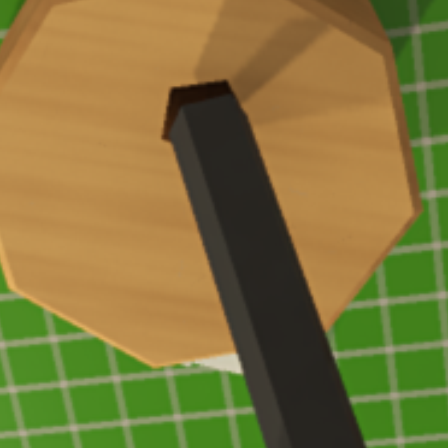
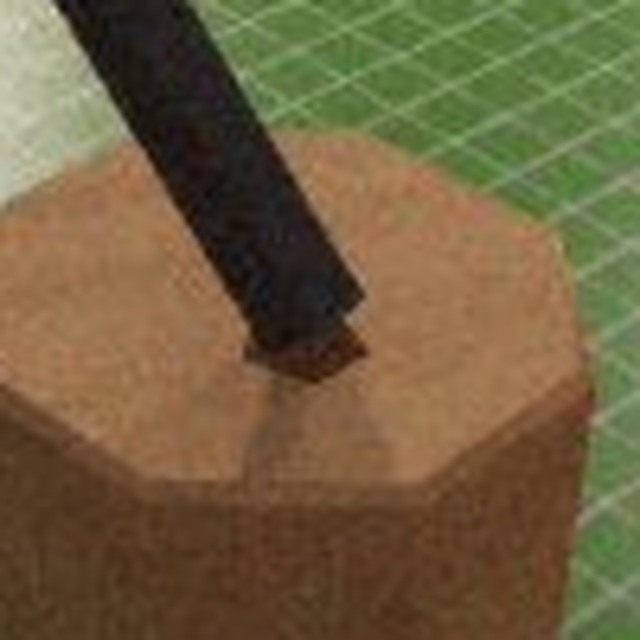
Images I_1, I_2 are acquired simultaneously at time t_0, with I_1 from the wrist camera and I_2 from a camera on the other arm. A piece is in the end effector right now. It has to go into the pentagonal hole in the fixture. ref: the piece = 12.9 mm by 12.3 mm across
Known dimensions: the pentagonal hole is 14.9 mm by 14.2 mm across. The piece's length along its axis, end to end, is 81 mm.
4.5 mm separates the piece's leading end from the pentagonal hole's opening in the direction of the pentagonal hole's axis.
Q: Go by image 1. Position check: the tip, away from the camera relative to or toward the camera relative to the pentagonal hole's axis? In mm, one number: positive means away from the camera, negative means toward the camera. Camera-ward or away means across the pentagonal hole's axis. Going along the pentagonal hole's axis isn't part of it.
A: -2.4
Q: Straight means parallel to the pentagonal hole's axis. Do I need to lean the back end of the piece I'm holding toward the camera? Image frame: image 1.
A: Yes.
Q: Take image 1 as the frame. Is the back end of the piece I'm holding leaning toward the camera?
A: No.
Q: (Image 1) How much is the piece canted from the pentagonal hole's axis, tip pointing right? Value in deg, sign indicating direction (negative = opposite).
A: -14
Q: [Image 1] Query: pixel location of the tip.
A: [207, 116]
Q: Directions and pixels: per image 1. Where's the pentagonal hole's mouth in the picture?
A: [204, 119]
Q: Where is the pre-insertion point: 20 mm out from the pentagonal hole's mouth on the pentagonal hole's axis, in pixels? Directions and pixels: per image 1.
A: [206, 173]
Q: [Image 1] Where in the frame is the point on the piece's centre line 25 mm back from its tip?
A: [254, 259]
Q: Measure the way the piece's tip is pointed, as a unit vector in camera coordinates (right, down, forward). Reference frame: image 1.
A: [-0.21, -0.80, 0.56]
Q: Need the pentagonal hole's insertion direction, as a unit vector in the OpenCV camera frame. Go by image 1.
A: [0.09, -0.34, 0.94]
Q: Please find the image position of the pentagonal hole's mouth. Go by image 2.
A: [303, 343]
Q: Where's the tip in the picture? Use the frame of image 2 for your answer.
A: [315, 323]
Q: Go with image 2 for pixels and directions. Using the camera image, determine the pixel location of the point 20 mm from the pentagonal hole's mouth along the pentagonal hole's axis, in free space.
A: [313, 196]
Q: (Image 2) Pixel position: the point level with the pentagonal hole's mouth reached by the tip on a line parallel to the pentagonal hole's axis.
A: [313, 355]
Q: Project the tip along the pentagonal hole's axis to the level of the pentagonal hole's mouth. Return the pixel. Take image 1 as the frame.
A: [206, 105]
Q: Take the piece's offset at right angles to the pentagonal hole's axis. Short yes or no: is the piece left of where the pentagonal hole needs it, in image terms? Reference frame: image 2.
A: No
